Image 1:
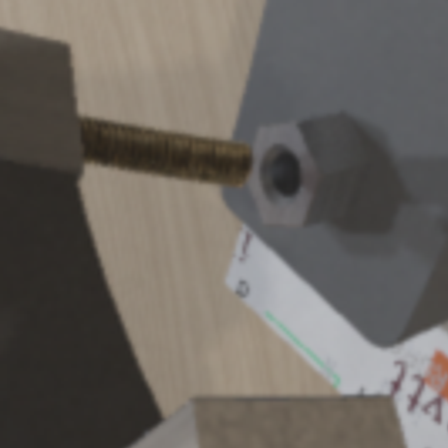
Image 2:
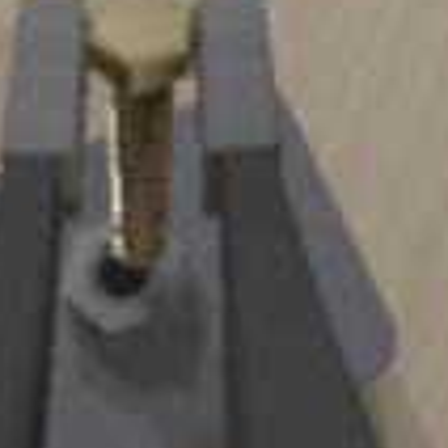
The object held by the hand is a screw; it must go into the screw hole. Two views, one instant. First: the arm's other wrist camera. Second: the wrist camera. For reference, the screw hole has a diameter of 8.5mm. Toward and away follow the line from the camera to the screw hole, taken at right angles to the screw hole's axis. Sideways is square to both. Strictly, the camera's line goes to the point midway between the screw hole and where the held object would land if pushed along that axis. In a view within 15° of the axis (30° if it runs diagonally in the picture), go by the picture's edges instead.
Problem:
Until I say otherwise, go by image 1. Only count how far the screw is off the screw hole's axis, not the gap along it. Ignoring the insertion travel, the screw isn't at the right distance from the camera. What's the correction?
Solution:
Move it farther from the camera.
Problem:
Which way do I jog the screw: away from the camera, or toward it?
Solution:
away
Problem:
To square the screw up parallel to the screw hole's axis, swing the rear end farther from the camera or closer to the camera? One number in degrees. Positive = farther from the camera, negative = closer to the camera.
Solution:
-6
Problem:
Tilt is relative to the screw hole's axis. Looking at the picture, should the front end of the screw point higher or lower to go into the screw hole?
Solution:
higher
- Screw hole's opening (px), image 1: (280, 175)
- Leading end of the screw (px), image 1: (242, 165)
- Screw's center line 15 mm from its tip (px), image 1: (164, 153)
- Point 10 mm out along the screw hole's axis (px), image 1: (236, 185)
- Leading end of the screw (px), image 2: (141, 246)
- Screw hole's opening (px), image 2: (123, 271)
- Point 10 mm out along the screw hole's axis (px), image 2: (117, 255)
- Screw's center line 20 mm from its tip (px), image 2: (142, 168)
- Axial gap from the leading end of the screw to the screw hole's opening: 9.7 mm
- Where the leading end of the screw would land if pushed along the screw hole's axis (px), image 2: (145, 262)
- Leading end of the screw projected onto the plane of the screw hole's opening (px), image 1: (285, 156)
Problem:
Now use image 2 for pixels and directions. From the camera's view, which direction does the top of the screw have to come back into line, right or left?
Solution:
Left
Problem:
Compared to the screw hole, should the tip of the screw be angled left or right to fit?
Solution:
Right.
